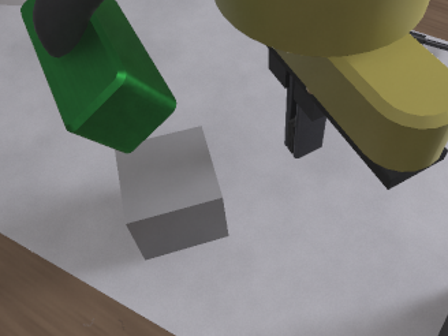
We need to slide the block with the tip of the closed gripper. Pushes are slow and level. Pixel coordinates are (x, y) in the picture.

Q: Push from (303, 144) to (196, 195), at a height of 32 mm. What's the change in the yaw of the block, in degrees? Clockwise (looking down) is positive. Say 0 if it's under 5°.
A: 24
